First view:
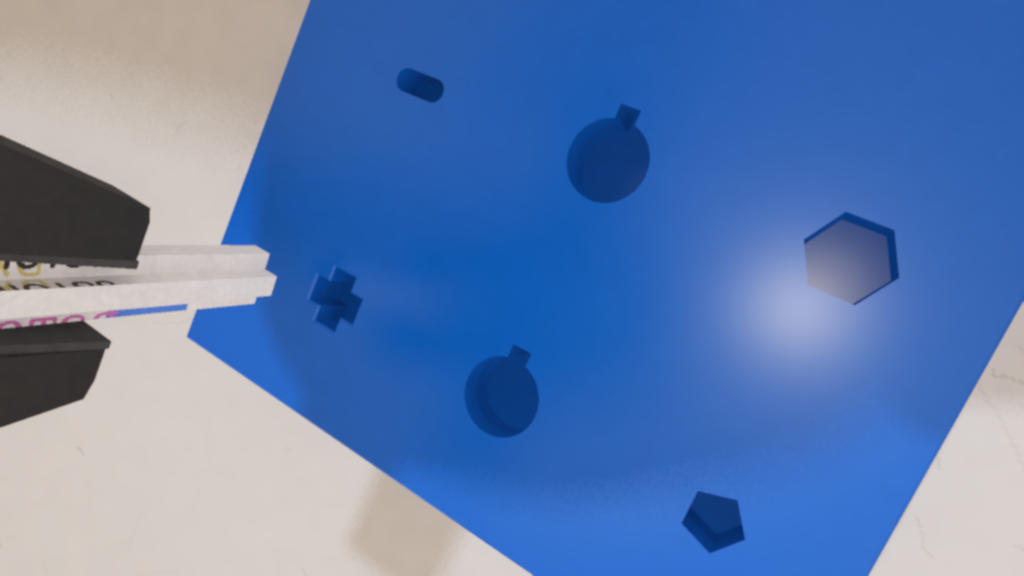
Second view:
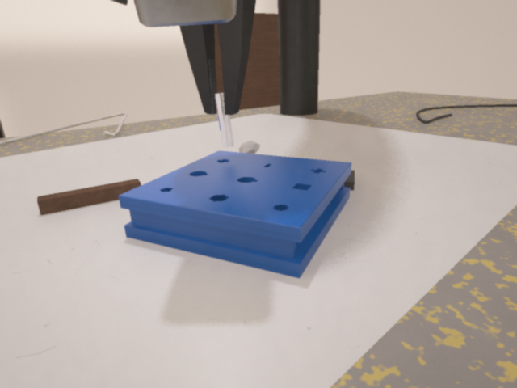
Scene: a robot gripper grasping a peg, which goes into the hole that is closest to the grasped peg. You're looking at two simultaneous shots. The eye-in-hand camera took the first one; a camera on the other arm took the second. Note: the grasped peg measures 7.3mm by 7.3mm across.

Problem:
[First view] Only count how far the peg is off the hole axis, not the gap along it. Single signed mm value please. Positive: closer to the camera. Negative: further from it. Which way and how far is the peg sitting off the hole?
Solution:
-7.1
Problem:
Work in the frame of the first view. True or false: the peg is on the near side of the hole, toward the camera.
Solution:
False
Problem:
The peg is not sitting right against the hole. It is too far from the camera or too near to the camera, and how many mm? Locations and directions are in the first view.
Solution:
Too far from the camera, by 7.1 mm.
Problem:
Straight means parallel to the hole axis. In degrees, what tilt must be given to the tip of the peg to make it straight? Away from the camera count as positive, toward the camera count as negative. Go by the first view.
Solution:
+2°
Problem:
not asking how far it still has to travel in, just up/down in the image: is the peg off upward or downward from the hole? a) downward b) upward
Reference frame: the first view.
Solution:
b
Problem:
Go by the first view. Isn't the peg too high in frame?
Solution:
Yes
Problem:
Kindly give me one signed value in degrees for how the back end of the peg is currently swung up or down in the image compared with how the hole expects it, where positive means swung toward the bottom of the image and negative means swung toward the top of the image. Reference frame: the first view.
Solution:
+5°
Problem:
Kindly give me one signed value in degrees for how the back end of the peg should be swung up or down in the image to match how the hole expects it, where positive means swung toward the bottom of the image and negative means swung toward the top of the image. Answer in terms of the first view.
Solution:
-5°
